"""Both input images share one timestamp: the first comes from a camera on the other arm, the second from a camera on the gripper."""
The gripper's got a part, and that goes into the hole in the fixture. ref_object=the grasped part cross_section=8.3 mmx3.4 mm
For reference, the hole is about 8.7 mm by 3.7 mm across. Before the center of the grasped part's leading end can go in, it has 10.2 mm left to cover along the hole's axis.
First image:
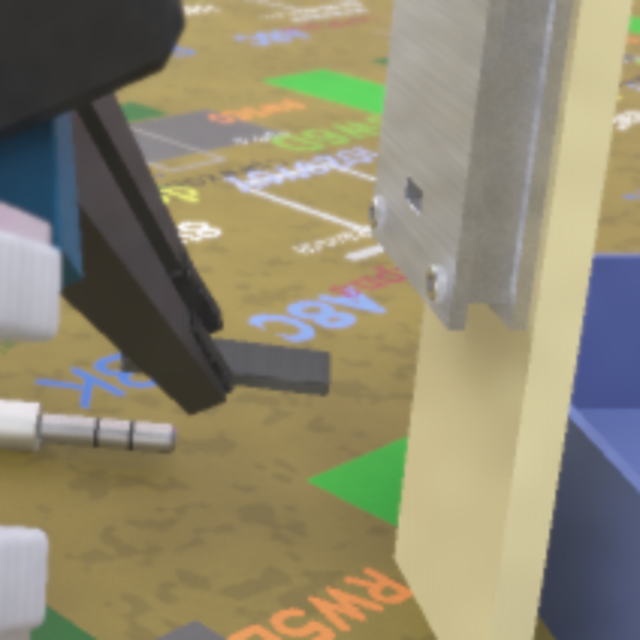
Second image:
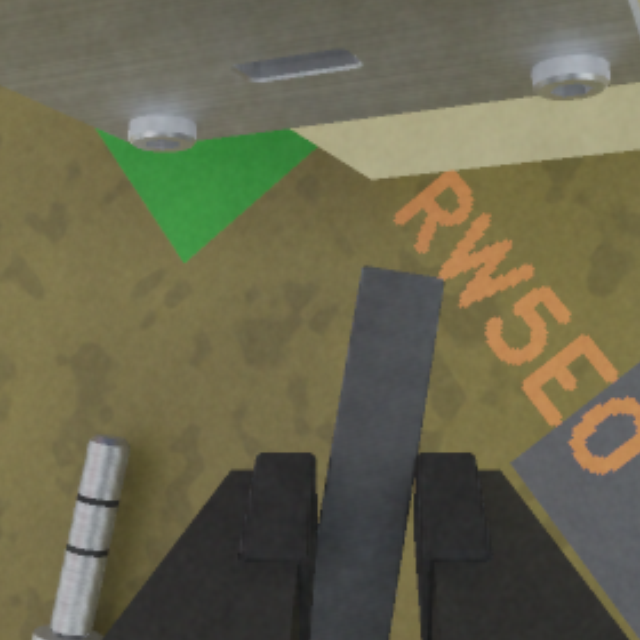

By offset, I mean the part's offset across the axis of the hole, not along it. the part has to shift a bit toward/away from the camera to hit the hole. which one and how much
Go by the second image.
toward, 32.5 mm

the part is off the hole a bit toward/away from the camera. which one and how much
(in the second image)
away, 32.5 mm
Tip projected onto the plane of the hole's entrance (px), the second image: [400, 174]
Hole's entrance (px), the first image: [413, 195]
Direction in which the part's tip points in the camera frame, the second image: [0.17, -0.97, 0.18]
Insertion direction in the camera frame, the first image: [0.99, 0.00, 0.14]
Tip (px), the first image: [328, 374]
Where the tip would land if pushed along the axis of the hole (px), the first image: [386, 373]
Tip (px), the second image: [403, 273]
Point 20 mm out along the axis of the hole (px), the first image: [292, 193]
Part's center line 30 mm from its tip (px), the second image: [352, 584]
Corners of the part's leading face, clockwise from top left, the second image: [362, 264], [445, 278], [443, 282], [362, 269]
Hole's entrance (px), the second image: [296, 66]

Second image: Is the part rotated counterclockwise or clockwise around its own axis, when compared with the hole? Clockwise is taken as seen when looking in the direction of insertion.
Clockwise

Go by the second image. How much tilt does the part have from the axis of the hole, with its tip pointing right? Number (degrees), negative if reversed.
11

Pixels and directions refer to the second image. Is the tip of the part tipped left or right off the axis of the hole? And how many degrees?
Right, 11 deg
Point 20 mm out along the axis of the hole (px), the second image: [299, 346]

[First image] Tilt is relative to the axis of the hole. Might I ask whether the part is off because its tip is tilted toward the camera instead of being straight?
Yes

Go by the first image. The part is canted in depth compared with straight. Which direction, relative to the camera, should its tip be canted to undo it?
Away from the camera
